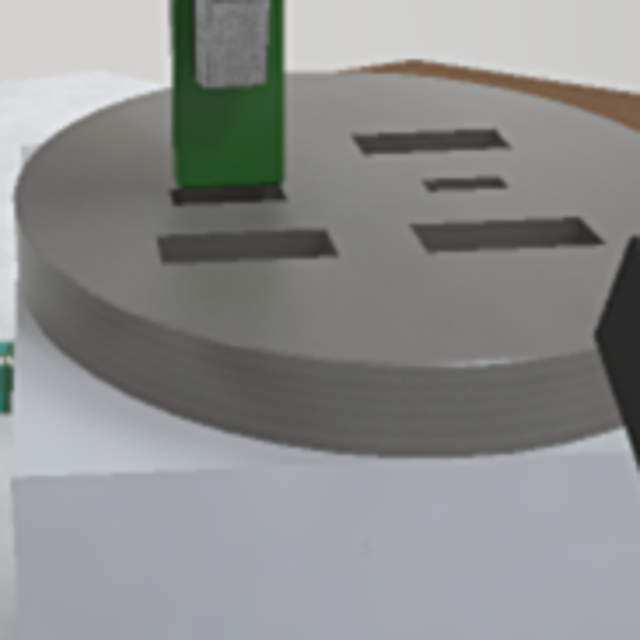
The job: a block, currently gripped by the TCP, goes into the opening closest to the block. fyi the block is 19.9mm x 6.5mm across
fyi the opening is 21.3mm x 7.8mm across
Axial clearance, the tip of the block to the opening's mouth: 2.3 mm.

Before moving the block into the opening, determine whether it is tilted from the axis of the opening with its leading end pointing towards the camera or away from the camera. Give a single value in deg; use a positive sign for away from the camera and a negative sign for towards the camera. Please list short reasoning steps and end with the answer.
If it were straight, the block would be seen about 66° from end-on
It's seen about 71° from end-on
Its rear end leans 71 - 66 = 5° away from the camera, so its leading end points towards the camera
So: -5

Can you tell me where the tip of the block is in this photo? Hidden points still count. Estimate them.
(227, 183)

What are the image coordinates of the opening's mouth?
(227, 194)

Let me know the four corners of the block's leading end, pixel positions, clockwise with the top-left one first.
(178, 181), (273, 177), (278, 185), (181, 189)

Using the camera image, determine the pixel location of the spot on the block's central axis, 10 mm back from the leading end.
(227, 132)

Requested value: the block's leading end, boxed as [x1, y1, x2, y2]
[178, 177, 278, 189]

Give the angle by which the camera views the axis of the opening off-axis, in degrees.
66°

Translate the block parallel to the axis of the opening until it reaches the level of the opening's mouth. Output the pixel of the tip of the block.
(227, 194)
